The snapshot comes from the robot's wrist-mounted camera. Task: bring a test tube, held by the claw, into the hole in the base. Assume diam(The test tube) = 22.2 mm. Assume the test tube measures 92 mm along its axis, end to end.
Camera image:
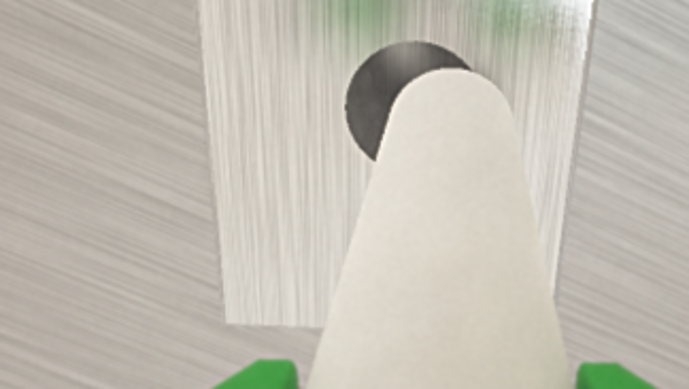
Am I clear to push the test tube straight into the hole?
Not yet. Shift the test tube 7 mm left and 3 mm toward the camera. Then push it straight in.
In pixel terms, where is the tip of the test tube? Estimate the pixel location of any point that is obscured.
(450, 128)
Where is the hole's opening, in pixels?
(414, 110)
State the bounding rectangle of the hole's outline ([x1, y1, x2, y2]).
[345, 41, 484, 174]
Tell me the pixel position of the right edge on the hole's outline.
(484, 111)
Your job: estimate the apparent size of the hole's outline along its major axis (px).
139 px
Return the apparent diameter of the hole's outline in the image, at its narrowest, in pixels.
132 px
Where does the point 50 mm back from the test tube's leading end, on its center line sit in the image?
(445, 268)
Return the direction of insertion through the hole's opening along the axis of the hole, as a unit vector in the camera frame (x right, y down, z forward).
[0.03, -0.40, 0.92]
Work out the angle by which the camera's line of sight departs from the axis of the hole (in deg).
17.8 degrees
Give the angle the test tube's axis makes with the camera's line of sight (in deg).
18.5 degrees
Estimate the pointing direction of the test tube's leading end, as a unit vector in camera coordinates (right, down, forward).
[0.06, -0.39, 0.92]
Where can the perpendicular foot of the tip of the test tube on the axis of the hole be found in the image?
(414, 111)
